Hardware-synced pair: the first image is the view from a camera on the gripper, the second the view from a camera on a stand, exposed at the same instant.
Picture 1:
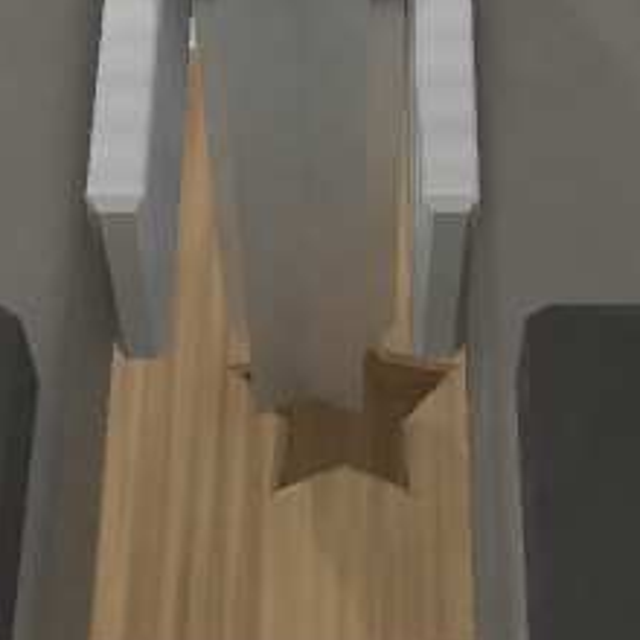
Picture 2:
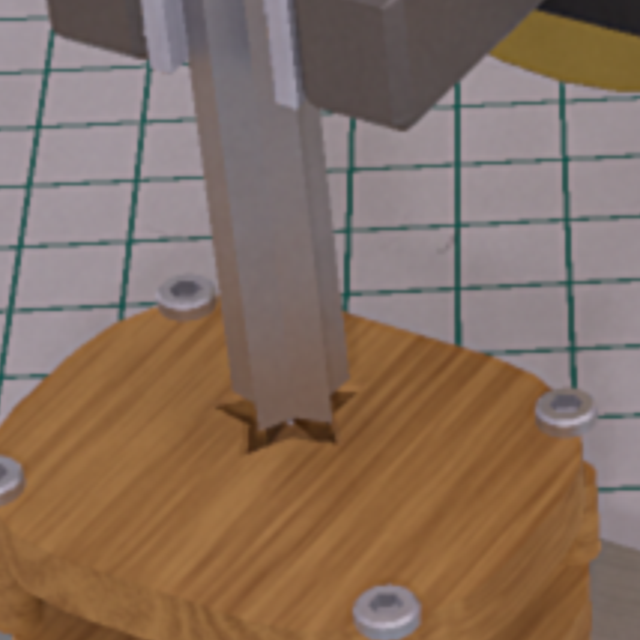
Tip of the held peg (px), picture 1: (310, 351)
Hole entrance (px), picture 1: (345, 402)
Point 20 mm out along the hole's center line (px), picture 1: (345, 255)
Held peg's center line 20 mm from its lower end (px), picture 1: (304, 191)
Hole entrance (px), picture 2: (287, 408)
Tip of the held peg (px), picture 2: (292, 399)
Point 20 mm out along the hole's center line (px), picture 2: (266, 230)
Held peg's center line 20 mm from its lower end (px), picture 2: (271, 220)
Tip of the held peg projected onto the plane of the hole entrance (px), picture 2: (296, 427)
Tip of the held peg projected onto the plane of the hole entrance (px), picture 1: (311, 372)
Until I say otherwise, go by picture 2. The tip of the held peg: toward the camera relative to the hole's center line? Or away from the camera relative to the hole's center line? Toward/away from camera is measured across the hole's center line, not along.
Toward
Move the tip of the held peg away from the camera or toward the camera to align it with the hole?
Away
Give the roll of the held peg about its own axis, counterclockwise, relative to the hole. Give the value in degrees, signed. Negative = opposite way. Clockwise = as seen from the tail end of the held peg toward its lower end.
0
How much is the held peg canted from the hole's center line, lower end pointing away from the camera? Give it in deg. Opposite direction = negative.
1
